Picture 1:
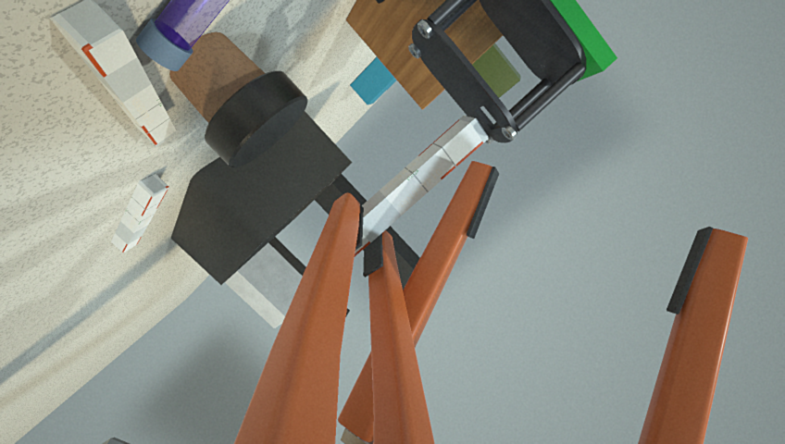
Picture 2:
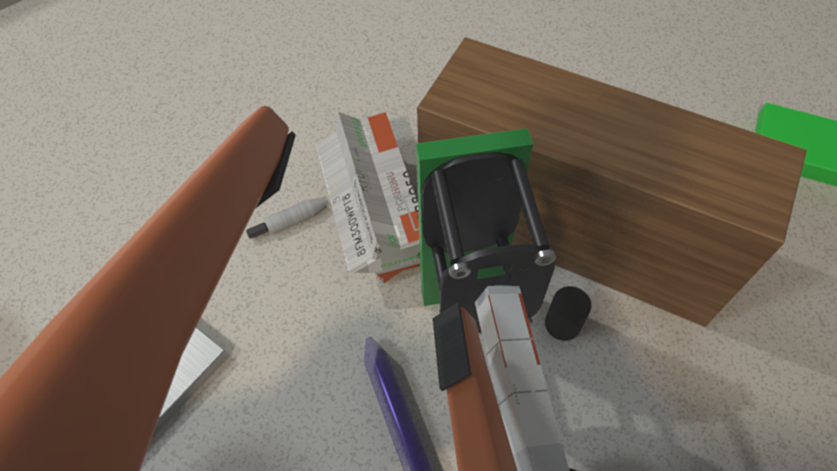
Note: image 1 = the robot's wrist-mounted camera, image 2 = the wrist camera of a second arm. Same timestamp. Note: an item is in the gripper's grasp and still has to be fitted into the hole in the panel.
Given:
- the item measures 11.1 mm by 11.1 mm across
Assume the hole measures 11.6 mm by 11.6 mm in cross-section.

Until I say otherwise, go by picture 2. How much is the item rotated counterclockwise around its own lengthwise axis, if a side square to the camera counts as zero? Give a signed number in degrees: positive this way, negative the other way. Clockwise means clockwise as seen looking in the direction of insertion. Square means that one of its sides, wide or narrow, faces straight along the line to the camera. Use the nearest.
-28

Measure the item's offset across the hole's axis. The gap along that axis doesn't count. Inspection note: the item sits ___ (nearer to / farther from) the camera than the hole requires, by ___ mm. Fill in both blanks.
Farther from, 0.7 mm

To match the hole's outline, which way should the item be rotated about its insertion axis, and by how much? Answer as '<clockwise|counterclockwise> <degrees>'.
counterclockwise 17

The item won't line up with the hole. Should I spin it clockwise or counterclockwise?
Spin it 17° counterclockwise.
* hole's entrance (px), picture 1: (487, 118)
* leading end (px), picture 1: (476, 126)
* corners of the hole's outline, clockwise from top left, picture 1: (474, 110), (483, 106), (500, 127), (491, 130)
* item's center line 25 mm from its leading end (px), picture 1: (432, 165)
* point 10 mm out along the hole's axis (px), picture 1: (470, 134)
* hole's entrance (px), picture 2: (494, 275)
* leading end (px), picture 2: (496, 292)
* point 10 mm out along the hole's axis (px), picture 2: (501, 302)
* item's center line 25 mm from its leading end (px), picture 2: (515, 367)
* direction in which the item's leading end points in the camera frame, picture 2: [-0.16, -0.85, 0.50]
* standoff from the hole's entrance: 5.9 mm
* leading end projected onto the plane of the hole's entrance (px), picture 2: (492, 276)
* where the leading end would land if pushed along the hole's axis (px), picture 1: (486, 116)

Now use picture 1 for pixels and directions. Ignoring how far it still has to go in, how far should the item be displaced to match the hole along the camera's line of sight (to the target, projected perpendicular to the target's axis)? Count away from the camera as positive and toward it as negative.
+0.8 mm

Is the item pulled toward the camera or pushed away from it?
pulled
